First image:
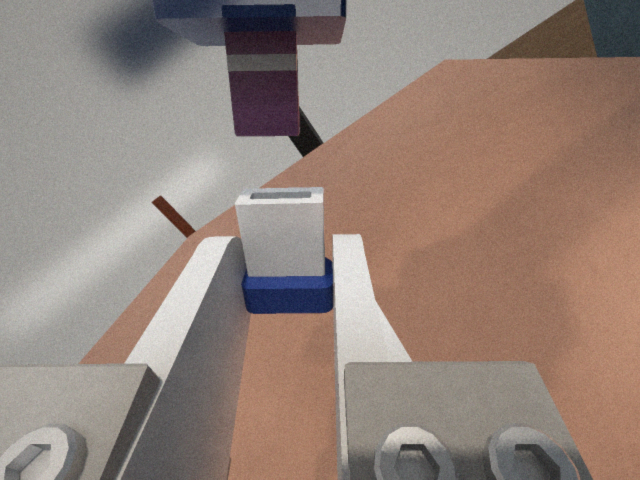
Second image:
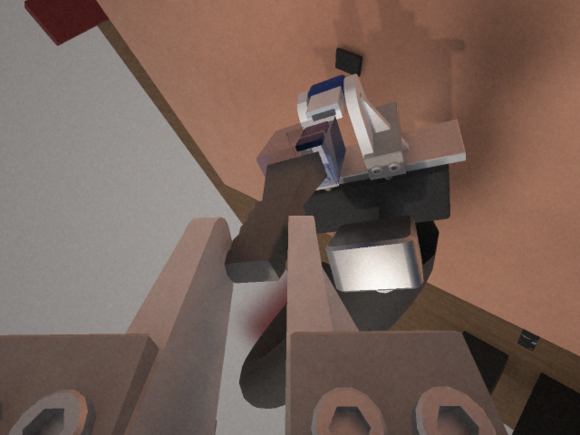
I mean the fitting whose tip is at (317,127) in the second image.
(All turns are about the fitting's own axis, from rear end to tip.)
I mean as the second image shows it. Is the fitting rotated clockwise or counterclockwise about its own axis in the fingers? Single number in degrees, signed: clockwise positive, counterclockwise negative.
-22
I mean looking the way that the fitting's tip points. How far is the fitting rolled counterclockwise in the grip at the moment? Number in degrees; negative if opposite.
22
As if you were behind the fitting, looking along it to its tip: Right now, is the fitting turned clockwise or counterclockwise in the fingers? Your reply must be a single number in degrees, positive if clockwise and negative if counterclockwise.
-22
